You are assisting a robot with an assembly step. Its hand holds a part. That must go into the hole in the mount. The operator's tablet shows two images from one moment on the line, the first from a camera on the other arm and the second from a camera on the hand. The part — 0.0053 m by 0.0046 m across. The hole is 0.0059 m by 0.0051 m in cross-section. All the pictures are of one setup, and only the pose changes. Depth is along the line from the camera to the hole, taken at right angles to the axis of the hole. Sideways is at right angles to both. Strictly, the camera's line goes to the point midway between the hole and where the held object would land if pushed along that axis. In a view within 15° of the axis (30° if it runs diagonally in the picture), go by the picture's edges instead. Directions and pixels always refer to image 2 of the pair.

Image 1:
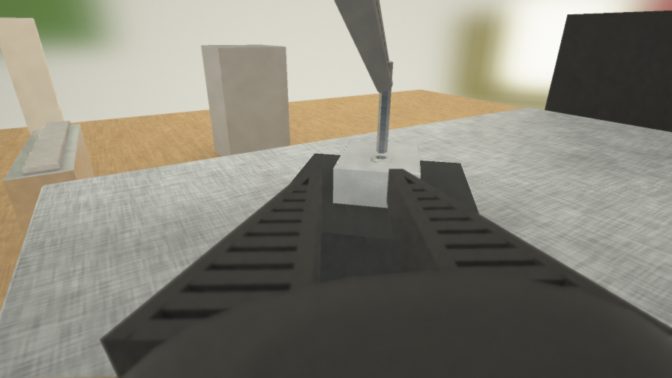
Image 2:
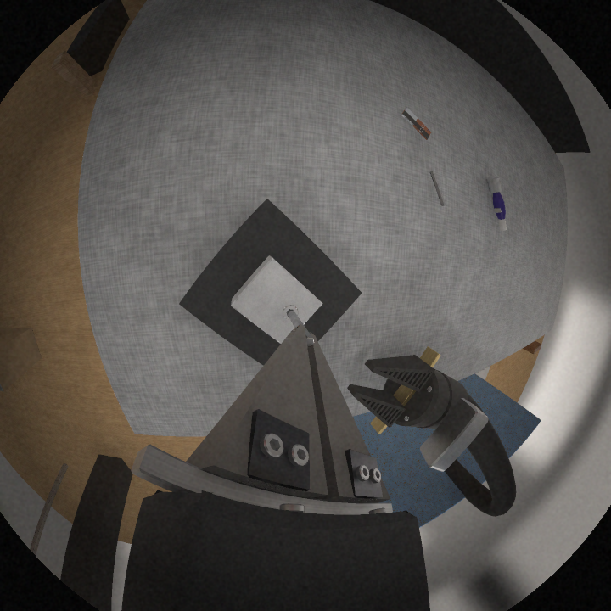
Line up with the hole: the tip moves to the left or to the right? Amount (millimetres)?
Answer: 0.0 mm

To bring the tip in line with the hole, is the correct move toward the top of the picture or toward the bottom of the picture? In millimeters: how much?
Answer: 0.0 mm
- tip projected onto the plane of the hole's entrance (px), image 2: [290, 313]

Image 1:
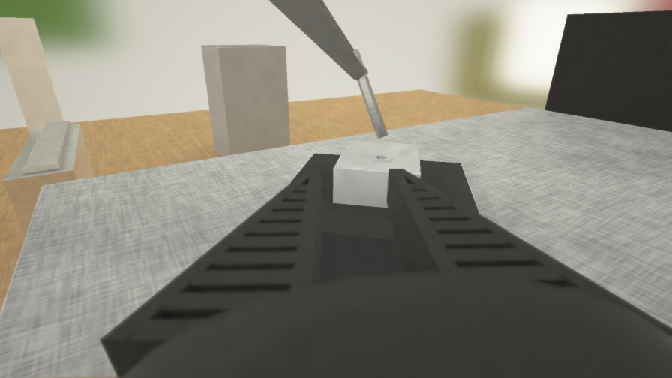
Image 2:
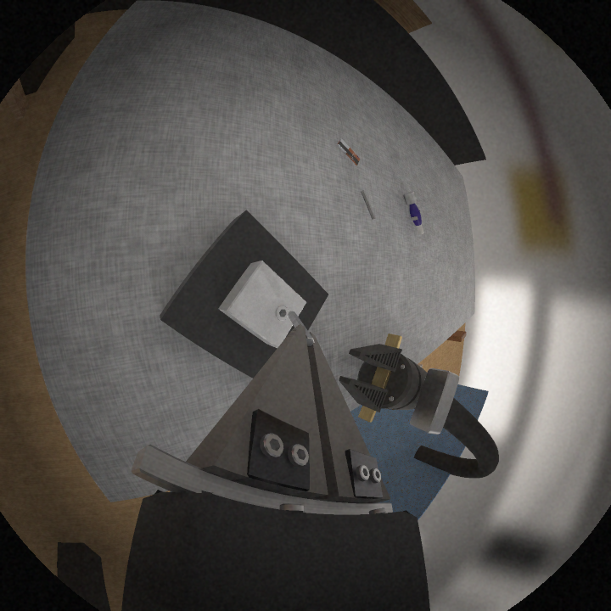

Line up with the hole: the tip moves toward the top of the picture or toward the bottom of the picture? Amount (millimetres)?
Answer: 0.1 mm down

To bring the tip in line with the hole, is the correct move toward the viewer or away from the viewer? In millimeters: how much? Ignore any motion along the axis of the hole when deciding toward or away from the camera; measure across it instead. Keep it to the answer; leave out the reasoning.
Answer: 0.2 mm toward
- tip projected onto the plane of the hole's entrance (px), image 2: [283, 313]

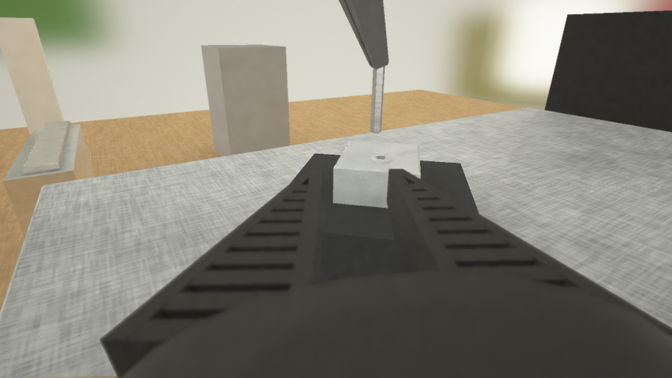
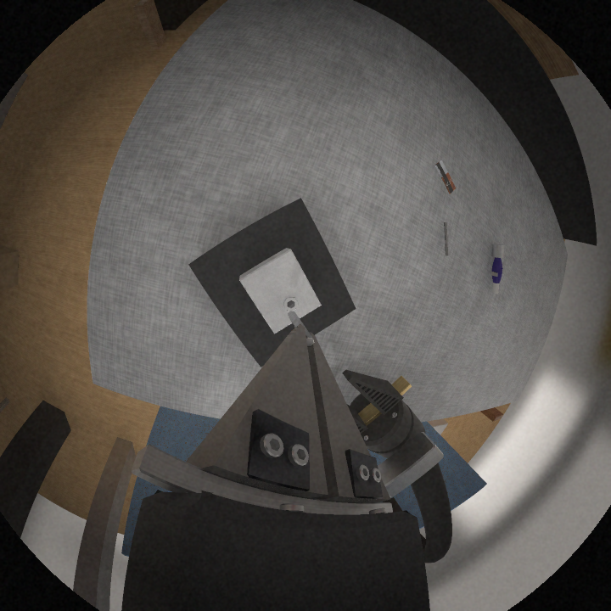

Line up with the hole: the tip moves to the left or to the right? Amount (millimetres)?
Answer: 2.3 mm right

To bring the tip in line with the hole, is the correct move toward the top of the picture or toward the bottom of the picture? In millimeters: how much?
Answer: 2.7 mm up
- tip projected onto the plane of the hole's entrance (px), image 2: [287, 308]

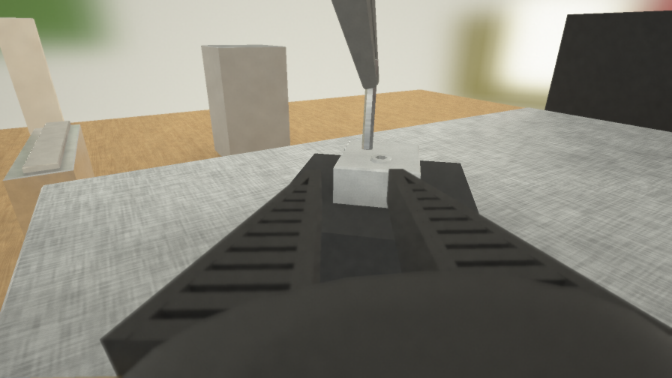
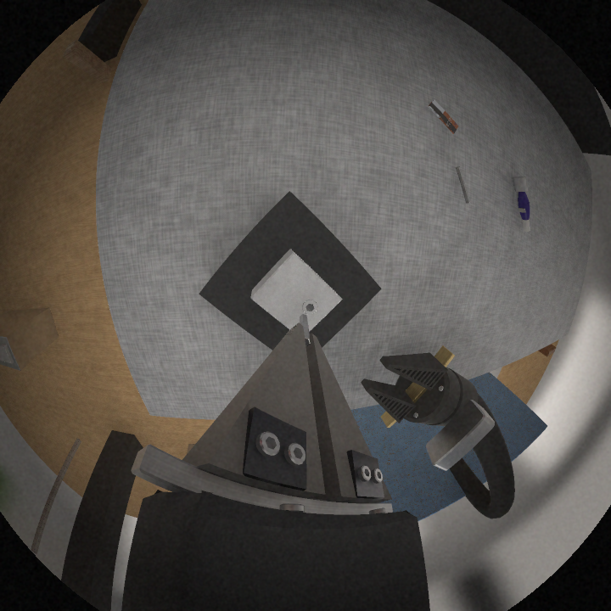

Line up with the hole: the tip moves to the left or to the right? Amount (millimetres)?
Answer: 6.5 mm right

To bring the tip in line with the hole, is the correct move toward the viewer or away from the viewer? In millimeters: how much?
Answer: 2.8 mm toward
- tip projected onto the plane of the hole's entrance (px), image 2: [302, 315]

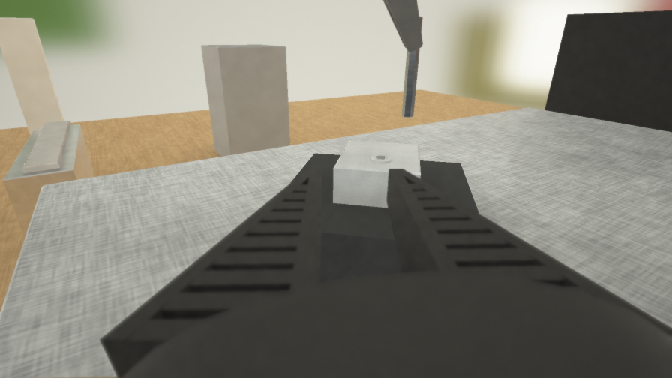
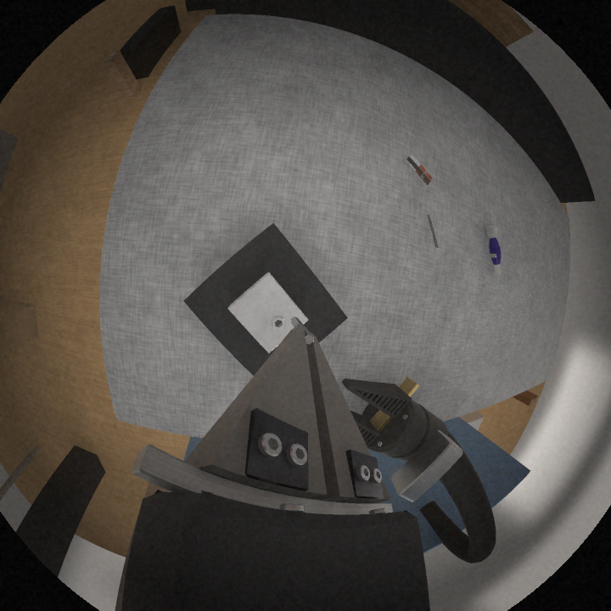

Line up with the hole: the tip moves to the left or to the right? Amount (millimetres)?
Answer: 8.2 mm left

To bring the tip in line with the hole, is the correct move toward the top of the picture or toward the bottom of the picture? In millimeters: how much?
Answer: 6.7 mm down
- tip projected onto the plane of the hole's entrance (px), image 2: [289, 314]

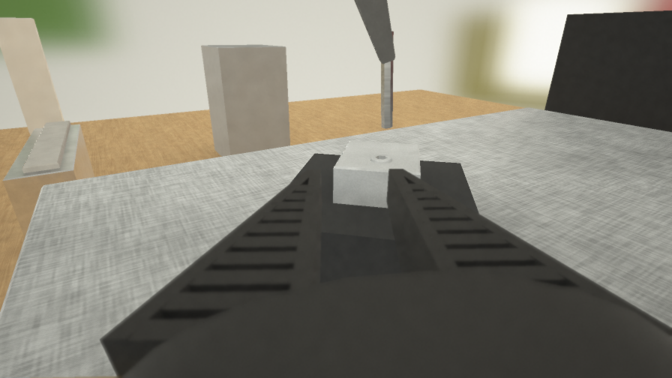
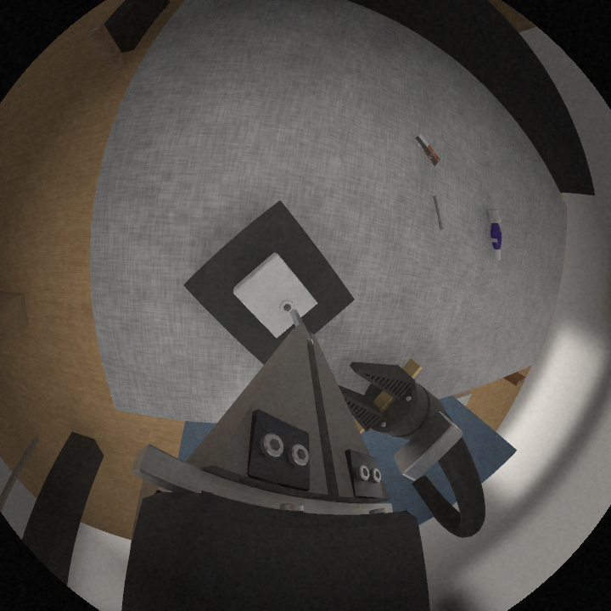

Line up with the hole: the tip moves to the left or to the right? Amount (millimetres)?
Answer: 1.3 mm left

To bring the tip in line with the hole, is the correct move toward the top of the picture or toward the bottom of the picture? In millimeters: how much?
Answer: 1.1 mm down
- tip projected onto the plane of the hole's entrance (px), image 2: [289, 305]
